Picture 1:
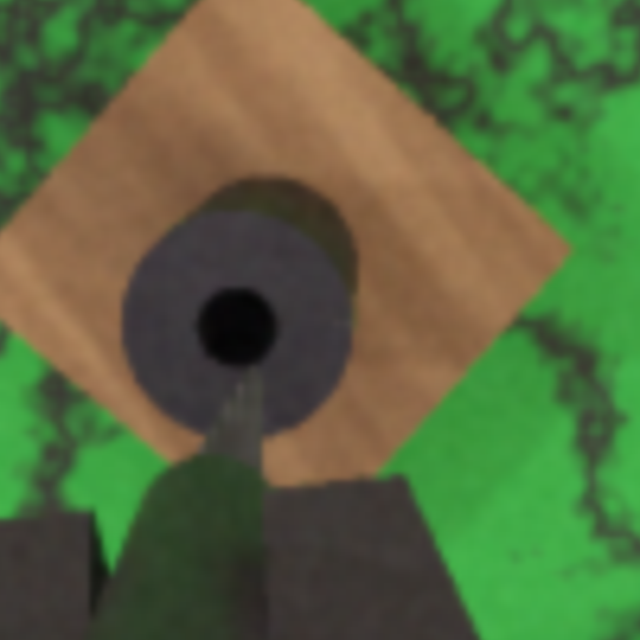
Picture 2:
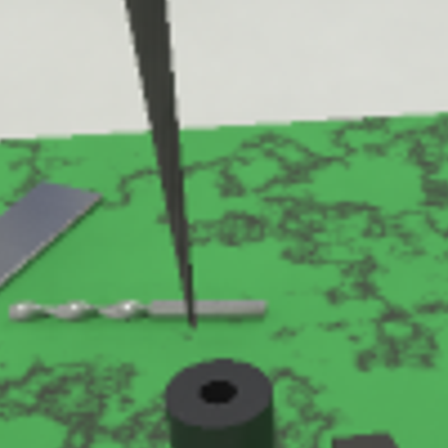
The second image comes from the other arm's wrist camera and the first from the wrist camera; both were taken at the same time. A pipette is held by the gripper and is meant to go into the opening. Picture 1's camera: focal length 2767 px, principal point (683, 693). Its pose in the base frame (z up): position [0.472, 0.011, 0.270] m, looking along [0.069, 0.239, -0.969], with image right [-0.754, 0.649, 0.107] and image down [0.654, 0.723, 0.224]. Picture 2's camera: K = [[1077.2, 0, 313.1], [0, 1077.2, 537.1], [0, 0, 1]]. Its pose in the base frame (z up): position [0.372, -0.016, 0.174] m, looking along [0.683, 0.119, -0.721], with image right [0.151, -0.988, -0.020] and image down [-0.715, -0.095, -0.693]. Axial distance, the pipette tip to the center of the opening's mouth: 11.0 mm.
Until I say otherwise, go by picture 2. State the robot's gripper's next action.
Move the pipette 2 mm right and 1 mm towards the camera. Then slide it straight in.
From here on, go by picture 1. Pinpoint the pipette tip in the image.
(253, 376)
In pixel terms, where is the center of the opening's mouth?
(237, 327)
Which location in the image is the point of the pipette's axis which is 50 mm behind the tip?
(210, 531)
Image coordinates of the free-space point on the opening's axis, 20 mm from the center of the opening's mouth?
(221, 358)
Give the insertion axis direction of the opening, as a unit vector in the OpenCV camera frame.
[-0.11, -0.22, 0.97]
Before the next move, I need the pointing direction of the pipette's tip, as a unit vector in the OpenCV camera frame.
[-0.11, -0.26, 0.96]
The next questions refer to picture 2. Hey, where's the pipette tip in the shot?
(193, 327)
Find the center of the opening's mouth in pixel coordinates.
(218, 392)
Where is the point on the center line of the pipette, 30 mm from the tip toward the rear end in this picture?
(162, 114)
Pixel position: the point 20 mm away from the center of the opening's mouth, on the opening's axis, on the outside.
(205, 273)
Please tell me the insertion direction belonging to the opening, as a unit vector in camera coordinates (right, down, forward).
[0.02, 0.69, 0.72]
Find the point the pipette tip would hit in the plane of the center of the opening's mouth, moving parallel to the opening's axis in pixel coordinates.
(201, 389)
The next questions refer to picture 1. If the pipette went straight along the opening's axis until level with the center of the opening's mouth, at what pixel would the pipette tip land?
(260, 358)
